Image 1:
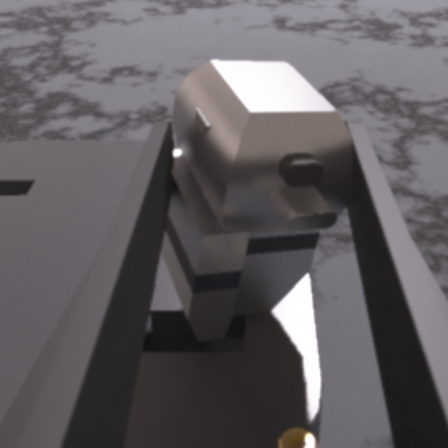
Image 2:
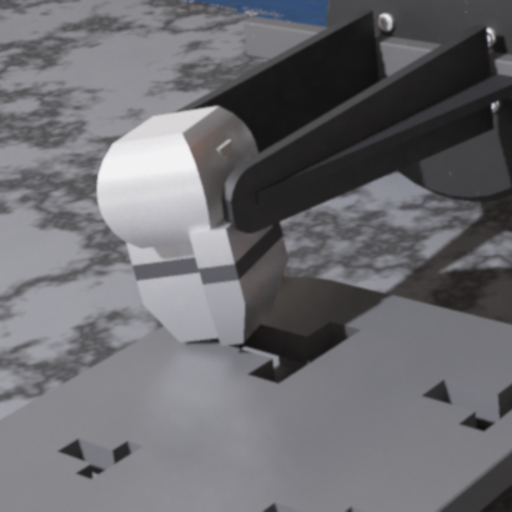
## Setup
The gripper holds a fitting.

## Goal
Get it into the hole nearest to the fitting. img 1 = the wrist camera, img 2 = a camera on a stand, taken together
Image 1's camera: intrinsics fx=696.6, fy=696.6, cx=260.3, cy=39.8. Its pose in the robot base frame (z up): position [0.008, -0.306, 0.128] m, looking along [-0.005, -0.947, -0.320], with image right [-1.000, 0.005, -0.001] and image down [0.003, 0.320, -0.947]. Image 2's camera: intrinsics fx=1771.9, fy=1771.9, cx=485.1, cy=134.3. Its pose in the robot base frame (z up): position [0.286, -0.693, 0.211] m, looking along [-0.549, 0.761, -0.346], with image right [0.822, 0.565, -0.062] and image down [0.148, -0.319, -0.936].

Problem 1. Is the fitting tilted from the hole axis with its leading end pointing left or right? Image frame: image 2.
Right
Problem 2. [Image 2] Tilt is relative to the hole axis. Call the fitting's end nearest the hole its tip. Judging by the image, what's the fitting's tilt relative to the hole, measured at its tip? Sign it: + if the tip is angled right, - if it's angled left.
7.2°
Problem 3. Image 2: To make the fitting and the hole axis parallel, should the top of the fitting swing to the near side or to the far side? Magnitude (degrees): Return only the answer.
Near side, 7.5 degrees
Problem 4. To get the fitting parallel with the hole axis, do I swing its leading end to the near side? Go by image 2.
No
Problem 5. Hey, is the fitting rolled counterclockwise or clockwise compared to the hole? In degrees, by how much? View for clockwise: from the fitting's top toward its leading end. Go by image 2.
Counterclockwise, 21.8 degrees
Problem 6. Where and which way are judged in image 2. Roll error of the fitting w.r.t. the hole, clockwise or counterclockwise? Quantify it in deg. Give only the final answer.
Counterclockwise, 21.8 degrees
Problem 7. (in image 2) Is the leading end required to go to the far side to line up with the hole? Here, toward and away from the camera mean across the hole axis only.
No
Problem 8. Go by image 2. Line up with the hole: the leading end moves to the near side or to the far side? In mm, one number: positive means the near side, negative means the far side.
4.1
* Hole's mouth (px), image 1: (172, 330)
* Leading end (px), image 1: (226, 304)
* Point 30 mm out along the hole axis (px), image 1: (166, 203)
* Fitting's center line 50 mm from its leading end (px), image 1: (270, 89)
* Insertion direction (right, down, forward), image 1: [0.00, 0.95, 0.32]
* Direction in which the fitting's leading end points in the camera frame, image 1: [-0.18, 0.93, 0.32]
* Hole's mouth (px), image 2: (271, 342)
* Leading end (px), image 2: (221, 332)
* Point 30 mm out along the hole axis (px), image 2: (258, 223)
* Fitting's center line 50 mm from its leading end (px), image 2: (168, 128)
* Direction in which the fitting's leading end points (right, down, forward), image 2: [0.21, 0.95, 0.24]
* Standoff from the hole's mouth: 2.4 mm
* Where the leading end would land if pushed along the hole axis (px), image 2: (222, 341)
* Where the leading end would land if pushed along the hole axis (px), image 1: (226, 313)
